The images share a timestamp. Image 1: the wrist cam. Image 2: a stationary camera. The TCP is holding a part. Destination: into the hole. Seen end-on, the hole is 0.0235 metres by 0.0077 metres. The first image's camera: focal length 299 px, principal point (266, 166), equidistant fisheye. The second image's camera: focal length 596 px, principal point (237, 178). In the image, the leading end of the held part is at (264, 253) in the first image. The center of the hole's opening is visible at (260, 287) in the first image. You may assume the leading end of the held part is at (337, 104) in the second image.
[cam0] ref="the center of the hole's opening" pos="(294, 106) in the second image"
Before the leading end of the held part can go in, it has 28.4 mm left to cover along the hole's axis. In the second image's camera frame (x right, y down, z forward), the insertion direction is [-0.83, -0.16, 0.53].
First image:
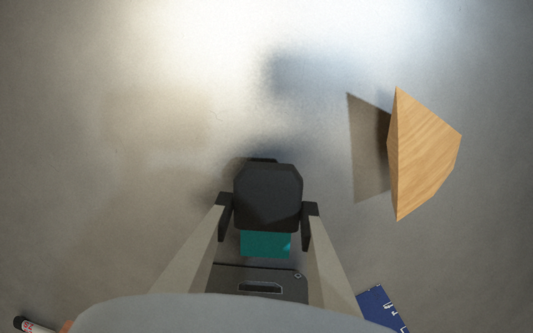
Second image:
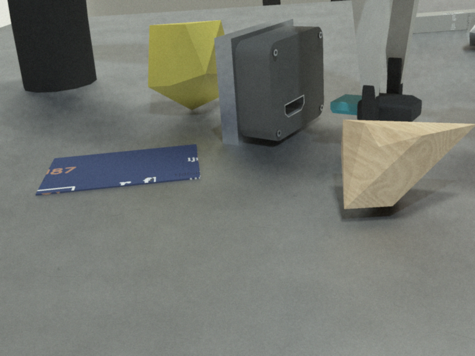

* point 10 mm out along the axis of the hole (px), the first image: (261, 274)
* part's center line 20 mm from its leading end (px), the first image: (266, 218)
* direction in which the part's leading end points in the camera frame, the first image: [-0.04, 0.92, 0.38]
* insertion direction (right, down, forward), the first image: [-0.10, 0.92, 0.38]
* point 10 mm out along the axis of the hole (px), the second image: (309, 108)
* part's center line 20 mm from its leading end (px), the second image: (371, 106)
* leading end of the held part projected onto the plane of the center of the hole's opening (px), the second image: (294, 99)
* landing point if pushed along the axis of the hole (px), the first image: (260, 292)

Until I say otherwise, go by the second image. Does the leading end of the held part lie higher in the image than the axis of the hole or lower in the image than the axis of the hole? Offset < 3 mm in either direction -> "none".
higher

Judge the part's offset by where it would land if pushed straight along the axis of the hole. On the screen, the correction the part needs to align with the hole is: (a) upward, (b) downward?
(b) downward

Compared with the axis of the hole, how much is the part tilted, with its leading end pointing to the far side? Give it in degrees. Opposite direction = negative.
-3

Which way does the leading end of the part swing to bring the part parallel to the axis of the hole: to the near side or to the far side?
far side

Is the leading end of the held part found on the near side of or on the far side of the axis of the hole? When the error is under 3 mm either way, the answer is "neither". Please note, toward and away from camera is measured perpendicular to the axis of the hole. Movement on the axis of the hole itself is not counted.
neither

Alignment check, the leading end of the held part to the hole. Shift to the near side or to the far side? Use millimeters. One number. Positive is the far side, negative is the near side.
+1

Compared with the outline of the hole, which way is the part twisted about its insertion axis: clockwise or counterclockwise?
It's twisted clockwise.

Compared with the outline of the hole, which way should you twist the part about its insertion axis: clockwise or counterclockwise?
Twist it counterclockwise.

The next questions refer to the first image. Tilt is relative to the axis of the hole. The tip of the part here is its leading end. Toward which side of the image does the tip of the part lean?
Right

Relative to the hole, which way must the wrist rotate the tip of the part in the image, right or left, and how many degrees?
Left, 3 degrees
